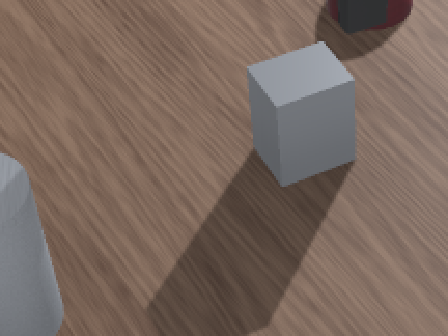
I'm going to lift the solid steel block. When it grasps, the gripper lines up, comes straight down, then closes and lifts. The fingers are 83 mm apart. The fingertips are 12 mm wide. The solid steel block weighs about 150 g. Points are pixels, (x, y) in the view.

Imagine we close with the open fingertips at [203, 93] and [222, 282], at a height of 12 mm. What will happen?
The fingers miss it, and close on air.
